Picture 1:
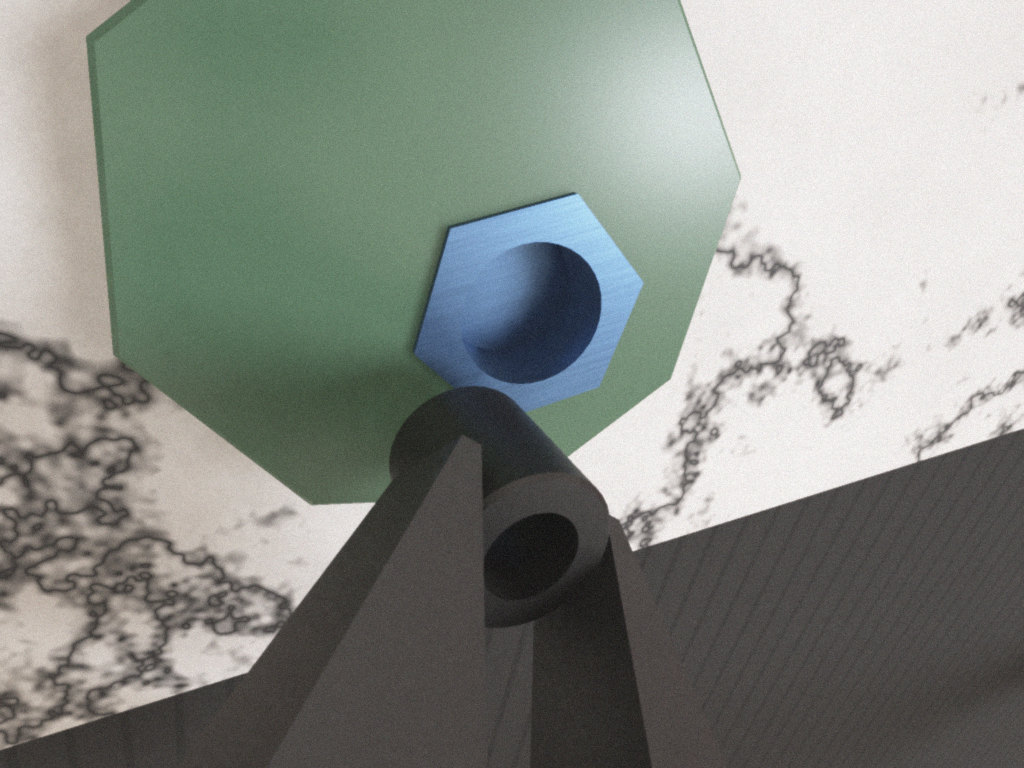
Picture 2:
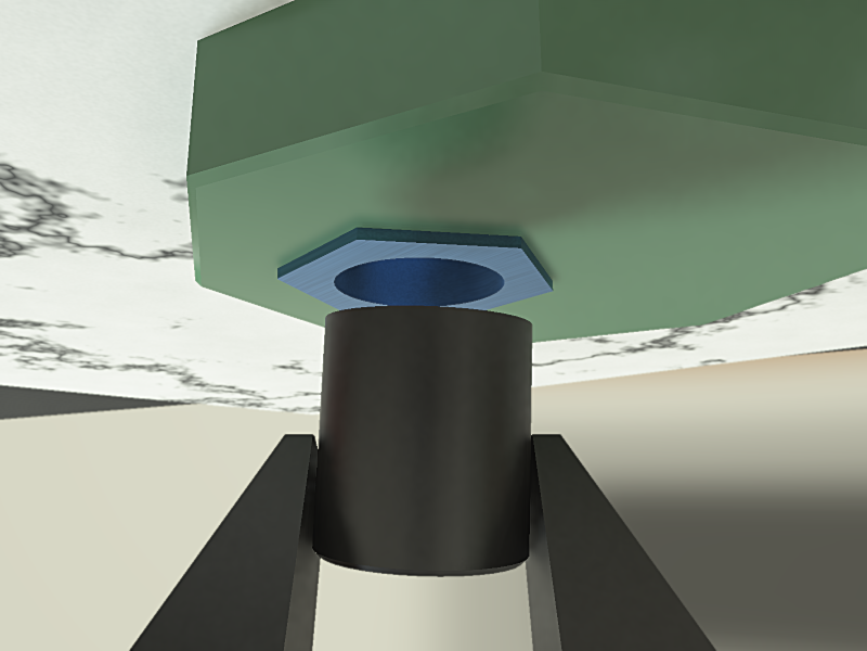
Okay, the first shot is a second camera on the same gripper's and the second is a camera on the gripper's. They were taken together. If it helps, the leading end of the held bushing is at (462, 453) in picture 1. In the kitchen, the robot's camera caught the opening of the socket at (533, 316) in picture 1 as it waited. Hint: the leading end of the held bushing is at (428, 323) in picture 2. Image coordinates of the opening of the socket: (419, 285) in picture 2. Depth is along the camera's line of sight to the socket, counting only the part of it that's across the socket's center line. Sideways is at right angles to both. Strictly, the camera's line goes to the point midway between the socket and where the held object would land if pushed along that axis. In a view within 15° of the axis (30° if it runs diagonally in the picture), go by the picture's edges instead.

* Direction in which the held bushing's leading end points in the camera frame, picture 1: [-0.40, -0.40, 0.82]
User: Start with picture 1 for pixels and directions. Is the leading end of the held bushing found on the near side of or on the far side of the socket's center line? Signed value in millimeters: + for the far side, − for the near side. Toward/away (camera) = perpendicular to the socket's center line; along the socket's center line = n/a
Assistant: 8
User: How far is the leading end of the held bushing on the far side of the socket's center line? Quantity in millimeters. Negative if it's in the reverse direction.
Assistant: 8
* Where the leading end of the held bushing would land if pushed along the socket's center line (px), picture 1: (445, 417)
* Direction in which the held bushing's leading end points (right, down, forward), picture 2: [0.04, -0.99, 0.14]
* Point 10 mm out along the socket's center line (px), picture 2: (419, 344)
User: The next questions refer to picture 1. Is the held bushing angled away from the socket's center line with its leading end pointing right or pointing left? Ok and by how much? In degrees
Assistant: Left, 5°
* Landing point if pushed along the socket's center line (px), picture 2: (428, 228)
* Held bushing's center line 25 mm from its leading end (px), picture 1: (521, 542)
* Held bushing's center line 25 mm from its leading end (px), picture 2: (421, 526)
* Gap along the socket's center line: 13 mm
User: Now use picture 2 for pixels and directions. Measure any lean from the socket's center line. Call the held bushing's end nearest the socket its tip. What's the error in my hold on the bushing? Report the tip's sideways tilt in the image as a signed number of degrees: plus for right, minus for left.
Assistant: 2°
